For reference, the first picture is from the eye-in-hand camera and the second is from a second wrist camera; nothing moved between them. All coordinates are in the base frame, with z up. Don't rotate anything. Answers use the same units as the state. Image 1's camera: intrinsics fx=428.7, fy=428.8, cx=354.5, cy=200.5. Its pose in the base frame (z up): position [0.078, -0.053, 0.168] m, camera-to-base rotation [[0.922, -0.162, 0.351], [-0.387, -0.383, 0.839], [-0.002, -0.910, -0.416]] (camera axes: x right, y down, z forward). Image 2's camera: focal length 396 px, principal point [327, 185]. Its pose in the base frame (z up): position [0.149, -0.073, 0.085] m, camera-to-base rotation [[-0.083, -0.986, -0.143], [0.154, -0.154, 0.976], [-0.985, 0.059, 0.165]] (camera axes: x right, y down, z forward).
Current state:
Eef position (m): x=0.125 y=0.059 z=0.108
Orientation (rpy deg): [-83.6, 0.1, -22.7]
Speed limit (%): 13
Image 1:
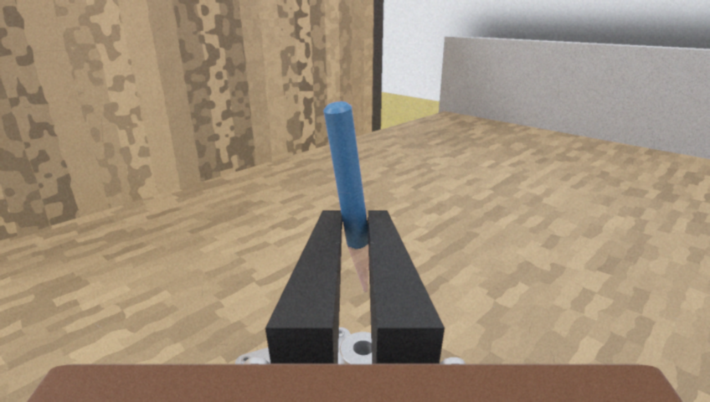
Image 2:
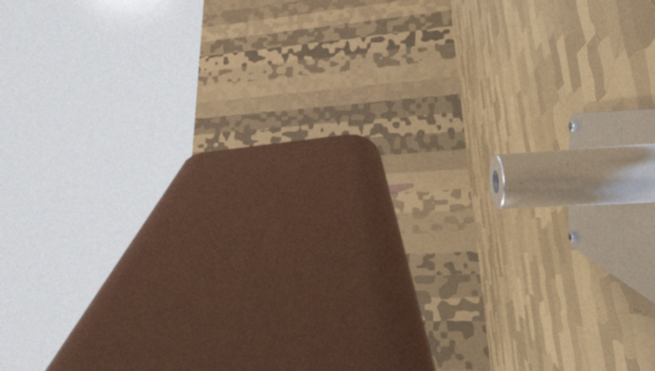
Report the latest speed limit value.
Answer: 13%
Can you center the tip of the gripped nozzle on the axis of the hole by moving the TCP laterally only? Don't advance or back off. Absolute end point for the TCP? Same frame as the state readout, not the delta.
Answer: x=0.124 y=0.059 z=0.108
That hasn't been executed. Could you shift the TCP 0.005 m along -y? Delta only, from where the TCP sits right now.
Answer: x=0.000 y=-0.005 z=0.000
